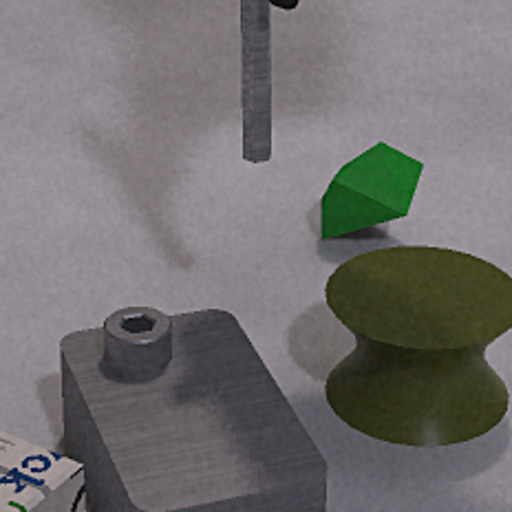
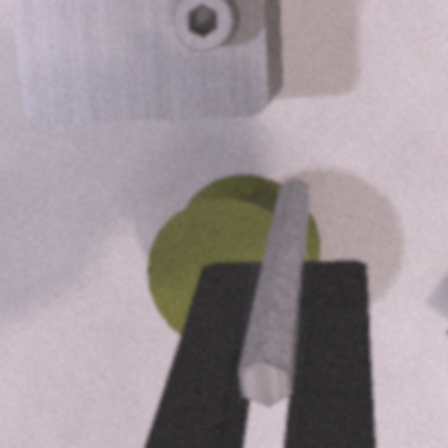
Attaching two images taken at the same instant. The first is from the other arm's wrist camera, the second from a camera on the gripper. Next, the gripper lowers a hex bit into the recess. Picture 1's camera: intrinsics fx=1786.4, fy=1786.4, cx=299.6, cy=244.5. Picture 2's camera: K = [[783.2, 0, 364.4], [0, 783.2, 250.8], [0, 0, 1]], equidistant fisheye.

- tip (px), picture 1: (257, 158)
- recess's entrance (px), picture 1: (137, 323)
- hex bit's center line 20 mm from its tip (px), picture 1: (256, 57)
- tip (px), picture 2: (295, 192)
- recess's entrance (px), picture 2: (202, 20)
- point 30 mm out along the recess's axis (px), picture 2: (155, 36)
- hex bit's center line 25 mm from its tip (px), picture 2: (287, 241)
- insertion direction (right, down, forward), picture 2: [0.05, -0.36, 0.93]
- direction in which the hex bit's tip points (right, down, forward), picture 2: [-0.04, -0.36, 0.93]
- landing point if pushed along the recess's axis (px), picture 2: (308, 164)
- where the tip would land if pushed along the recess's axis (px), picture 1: (255, 246)

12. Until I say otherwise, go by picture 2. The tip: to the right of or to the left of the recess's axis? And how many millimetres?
right, 20.4 mm

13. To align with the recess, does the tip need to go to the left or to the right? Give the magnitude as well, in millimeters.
left, 20.4 mm

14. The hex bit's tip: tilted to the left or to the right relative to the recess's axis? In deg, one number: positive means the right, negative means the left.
-5

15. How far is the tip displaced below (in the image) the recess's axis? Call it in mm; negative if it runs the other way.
+29.1

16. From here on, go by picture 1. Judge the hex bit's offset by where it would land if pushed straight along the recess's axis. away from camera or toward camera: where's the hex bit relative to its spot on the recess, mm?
away from camera, 28.0 mm
